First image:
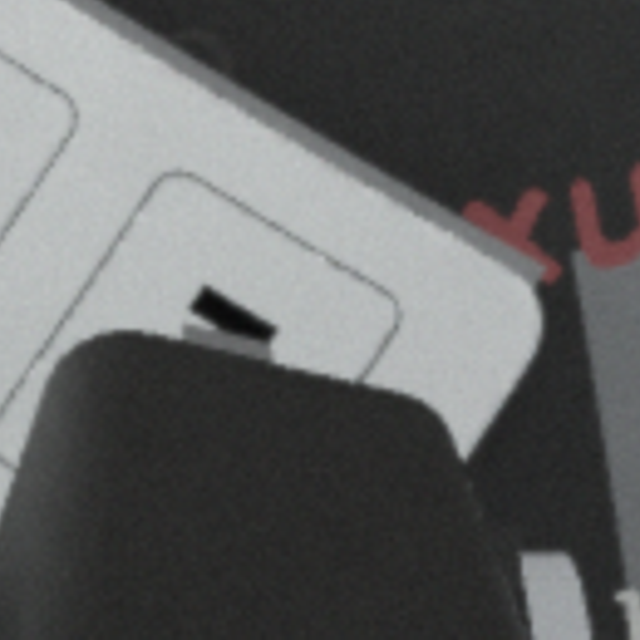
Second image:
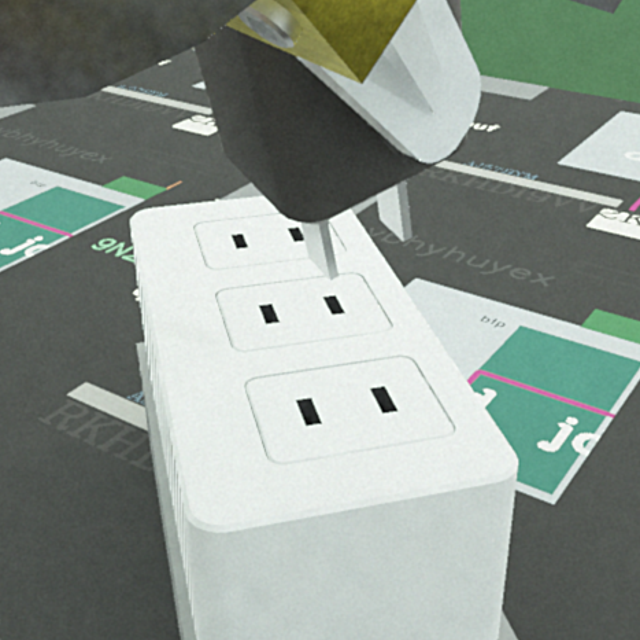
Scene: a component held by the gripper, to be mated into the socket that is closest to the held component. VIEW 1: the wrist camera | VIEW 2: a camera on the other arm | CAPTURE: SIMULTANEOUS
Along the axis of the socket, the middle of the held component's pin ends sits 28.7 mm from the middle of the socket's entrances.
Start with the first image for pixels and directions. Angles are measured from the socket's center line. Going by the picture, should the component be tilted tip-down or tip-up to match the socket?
tip-down
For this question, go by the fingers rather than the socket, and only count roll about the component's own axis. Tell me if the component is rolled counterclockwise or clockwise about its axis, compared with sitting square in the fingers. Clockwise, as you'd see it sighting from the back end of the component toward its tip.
Clockwise
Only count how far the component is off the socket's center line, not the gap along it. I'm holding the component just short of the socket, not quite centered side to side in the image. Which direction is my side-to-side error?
Rightward.
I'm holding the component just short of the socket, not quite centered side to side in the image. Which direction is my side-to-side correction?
Leftward.
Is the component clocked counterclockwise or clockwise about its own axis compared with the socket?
Counterclockwise
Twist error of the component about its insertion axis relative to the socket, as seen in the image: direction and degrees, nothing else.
counterclockwise 15°
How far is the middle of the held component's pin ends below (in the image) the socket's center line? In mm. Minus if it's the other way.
-0.8
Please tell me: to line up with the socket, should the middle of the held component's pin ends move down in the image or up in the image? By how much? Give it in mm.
Down, 0.8 mm
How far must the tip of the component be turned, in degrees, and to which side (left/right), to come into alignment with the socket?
5 degrees, right
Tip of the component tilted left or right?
Left
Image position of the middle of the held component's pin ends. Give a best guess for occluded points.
(195, 418)
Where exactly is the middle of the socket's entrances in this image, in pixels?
(192, 380)
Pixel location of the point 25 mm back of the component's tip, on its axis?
(206, 597)
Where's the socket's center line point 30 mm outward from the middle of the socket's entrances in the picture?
(163, 432)
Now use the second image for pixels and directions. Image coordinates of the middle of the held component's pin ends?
(360, 249)
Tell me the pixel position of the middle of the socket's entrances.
(346, 405)
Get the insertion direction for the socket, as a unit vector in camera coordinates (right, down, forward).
[0.00, 0.86, 0.51]
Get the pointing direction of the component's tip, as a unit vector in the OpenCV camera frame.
[0.14, 0.67, 0.73]
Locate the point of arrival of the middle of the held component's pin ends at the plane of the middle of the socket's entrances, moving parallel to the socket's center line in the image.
(359, 408)
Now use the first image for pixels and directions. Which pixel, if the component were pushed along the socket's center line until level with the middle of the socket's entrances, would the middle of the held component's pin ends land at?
(216, 371)
